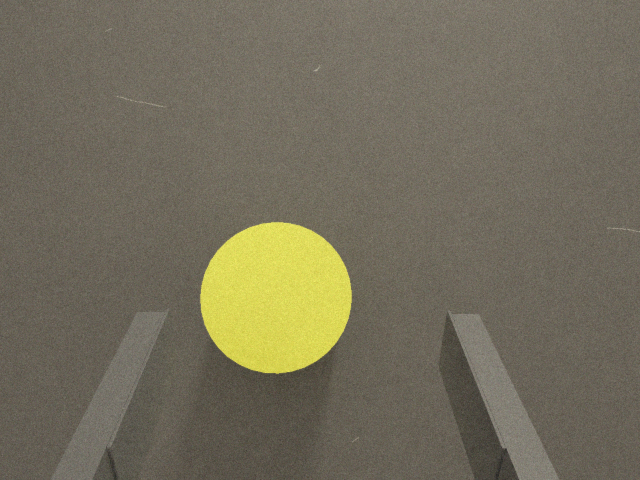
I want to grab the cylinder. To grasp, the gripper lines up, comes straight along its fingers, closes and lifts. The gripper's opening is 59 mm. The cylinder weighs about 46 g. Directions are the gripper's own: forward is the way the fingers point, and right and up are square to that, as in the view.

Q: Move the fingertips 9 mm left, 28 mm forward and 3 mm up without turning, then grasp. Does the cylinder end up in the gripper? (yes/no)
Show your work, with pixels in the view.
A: Open fingertips: (163, 259) and (386, 261)
Their height above the table: 47 mm
Way in: clear.
Between the pads: nothing. They close 8 mm short of it.
Answer: no
